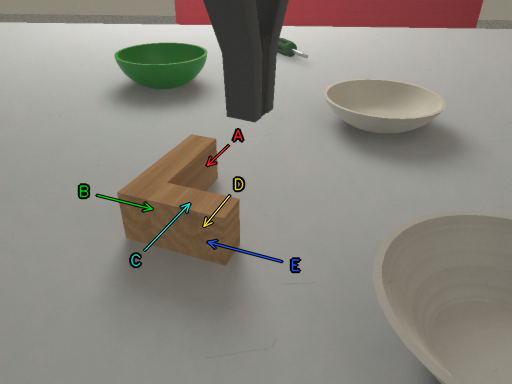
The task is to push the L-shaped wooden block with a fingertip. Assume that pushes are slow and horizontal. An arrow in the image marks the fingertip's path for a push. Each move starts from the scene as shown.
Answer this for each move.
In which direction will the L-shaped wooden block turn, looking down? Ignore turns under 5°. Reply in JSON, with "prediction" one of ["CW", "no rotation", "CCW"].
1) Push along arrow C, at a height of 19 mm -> {"prediction": "CCW"}
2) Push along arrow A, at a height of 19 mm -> {"prediction": "no rotation"}
